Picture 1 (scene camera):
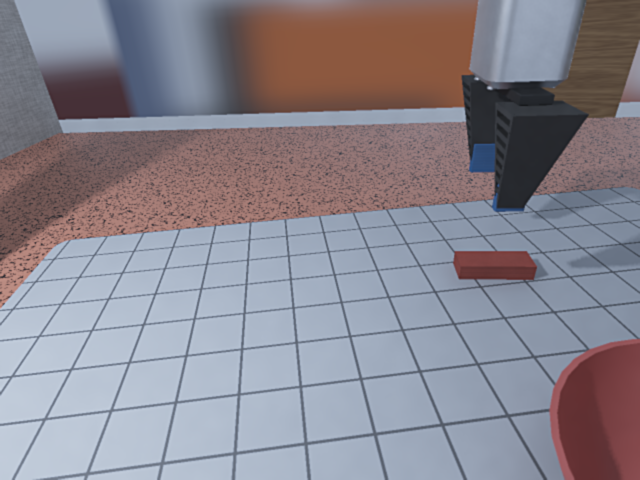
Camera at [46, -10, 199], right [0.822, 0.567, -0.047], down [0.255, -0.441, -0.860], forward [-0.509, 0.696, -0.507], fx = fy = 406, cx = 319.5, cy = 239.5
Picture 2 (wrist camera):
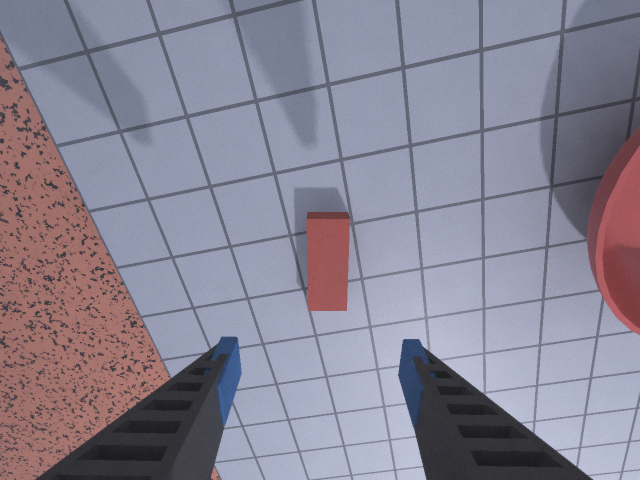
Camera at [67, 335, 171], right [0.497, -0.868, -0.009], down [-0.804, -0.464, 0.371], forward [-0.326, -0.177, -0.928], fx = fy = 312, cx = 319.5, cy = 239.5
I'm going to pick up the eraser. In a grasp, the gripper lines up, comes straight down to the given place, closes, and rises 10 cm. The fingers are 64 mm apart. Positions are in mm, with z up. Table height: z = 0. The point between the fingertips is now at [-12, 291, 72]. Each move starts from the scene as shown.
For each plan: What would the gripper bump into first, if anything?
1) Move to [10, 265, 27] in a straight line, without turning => Nothing
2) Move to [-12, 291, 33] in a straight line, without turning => Nothing
